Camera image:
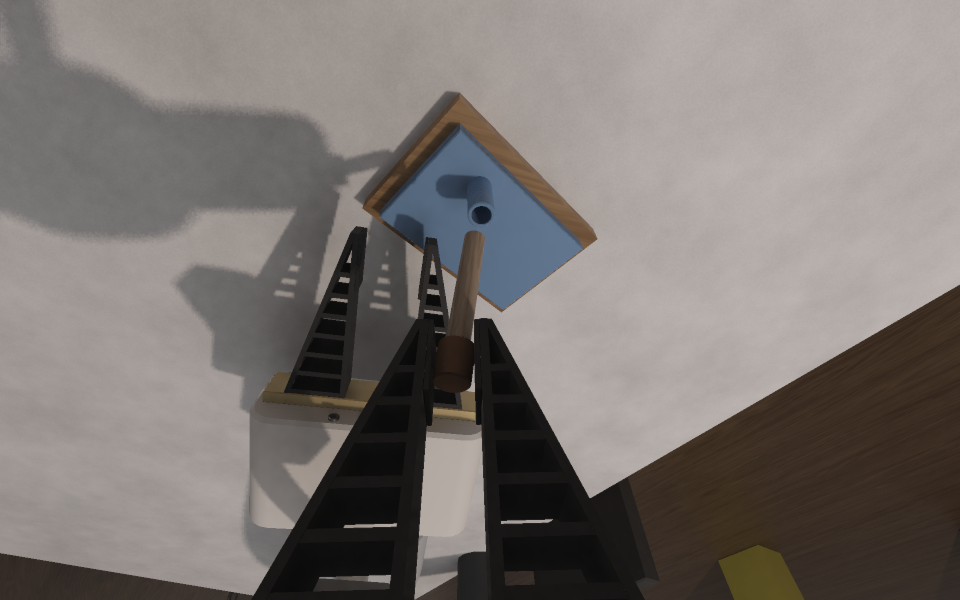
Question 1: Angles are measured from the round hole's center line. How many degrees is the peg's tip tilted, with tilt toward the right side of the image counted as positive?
8.1°

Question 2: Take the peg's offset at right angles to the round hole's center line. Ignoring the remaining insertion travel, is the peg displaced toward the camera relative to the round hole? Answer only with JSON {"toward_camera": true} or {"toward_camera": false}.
{"toward_camera": true}

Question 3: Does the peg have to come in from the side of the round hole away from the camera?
No

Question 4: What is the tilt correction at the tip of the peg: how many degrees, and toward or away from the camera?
10.5° away from the camera

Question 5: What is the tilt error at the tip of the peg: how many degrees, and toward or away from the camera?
10.5° toward the camera

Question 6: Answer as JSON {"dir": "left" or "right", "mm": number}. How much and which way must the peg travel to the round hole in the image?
{"dir": "right", "mm": 3.0}
